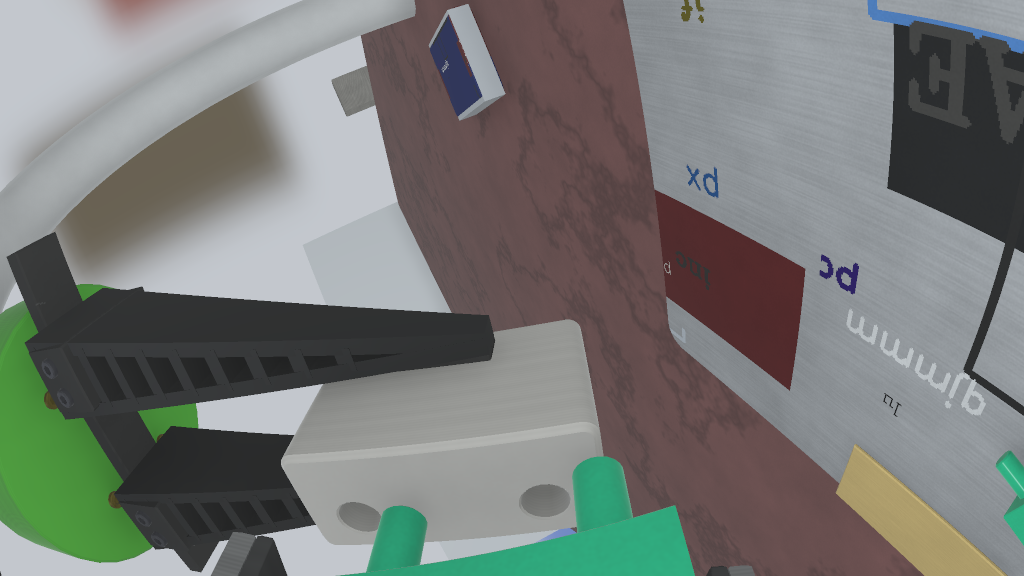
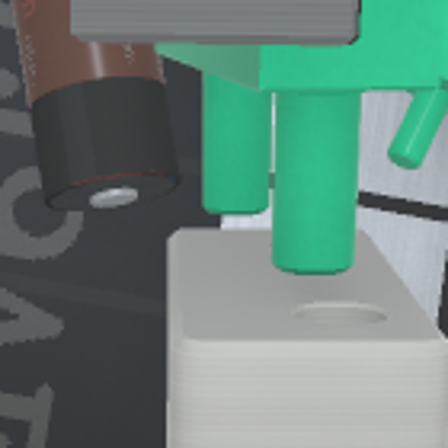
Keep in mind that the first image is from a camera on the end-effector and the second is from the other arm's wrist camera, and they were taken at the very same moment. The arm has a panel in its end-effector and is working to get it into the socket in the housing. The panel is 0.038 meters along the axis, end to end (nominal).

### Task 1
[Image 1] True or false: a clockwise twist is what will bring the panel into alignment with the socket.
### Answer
True
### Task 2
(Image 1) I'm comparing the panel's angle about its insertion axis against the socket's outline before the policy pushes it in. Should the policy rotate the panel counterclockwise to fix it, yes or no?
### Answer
No.
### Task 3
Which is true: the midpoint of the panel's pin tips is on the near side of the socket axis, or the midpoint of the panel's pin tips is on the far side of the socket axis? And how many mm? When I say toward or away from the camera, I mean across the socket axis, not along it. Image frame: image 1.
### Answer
6.7 mm to the near side
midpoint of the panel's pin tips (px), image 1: (496, 498)
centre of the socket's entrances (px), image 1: (448, 513)
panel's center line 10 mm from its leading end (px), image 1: (492, 551)
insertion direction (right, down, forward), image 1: [0.02, -0.40, 0.92]
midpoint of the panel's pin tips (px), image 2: (270, 237)
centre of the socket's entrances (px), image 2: (321, 274)
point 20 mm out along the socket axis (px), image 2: (329, 51)
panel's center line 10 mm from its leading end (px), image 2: (273, 133)
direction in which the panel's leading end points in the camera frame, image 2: [0.00, 0.95, 0.32]
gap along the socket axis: 1.9 mm
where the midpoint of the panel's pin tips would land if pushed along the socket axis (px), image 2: (270, 256)
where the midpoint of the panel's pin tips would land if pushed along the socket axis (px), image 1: (496, 490)
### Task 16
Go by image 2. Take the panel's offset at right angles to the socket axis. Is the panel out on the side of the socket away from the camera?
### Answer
Yes
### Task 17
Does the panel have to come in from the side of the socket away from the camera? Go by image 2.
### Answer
Yes
